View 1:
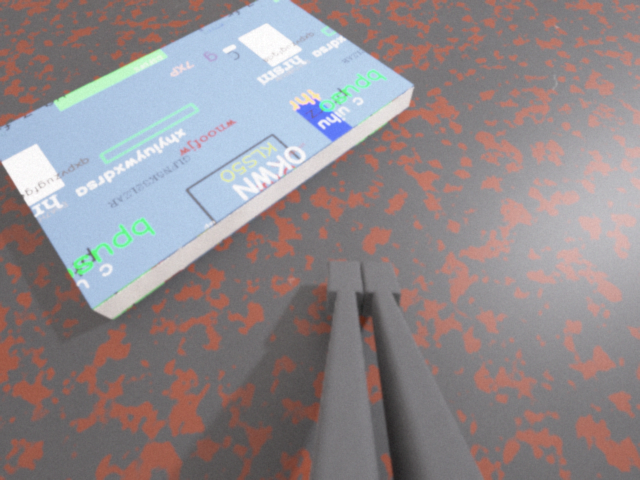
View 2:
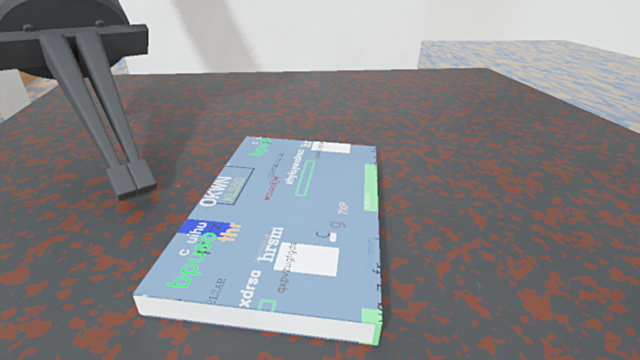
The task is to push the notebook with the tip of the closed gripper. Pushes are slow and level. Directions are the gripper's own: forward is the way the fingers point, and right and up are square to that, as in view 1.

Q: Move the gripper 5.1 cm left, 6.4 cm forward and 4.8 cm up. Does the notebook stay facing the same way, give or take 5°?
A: No

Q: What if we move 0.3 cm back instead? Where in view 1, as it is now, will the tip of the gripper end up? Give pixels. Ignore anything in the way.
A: [359, 278]
